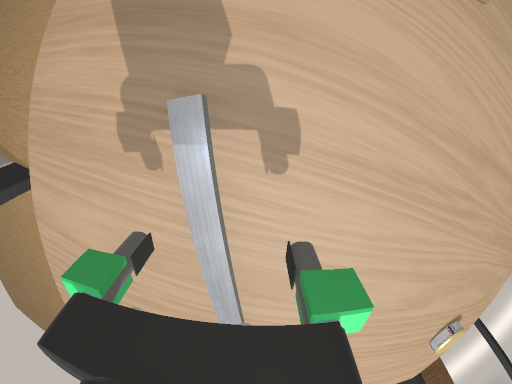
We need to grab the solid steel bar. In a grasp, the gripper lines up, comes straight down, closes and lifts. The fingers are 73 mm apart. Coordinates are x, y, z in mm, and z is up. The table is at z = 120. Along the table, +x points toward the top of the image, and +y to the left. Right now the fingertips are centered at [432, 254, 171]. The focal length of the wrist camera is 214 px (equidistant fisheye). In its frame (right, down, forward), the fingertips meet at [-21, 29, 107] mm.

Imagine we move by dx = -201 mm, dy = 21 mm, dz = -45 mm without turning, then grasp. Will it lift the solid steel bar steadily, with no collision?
No.

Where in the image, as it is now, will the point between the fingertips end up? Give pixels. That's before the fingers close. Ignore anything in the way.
[223, 350]

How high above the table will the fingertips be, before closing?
6 mm

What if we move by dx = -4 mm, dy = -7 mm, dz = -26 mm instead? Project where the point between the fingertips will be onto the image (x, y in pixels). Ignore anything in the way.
[233, 228]

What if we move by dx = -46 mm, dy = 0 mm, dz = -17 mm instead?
[226, 285]

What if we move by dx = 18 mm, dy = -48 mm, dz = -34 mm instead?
[299, 192]

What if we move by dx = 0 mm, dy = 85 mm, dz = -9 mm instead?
[99, 229]

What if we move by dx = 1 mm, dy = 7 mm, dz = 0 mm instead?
[203, 244]

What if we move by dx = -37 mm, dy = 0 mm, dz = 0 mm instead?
[222, 295]

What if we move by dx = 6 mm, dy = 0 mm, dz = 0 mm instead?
[215, 236]

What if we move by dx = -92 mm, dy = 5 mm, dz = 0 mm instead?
[223, 338]
